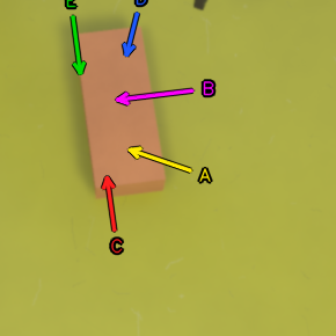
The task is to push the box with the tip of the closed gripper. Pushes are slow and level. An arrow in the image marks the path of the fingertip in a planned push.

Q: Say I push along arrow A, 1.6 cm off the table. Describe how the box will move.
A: It slides, and turns clockwise by about 20° (seen from above).
